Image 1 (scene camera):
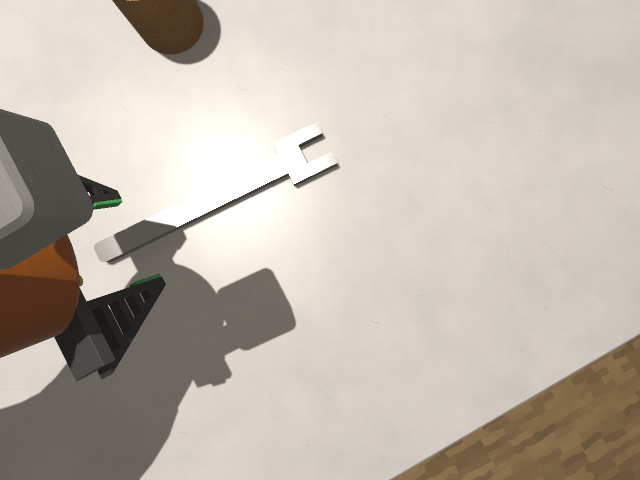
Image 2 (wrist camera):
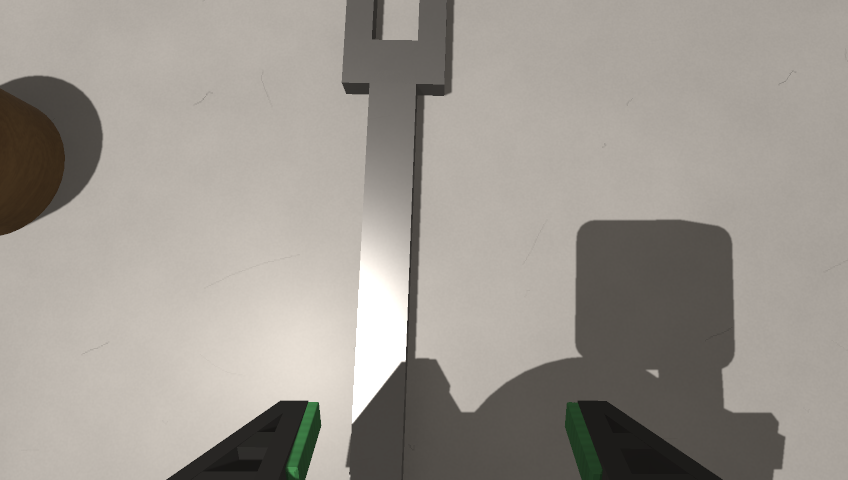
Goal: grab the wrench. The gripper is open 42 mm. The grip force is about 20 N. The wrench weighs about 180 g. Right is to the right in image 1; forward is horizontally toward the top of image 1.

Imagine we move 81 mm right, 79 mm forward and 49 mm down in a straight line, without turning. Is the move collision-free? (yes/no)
yes
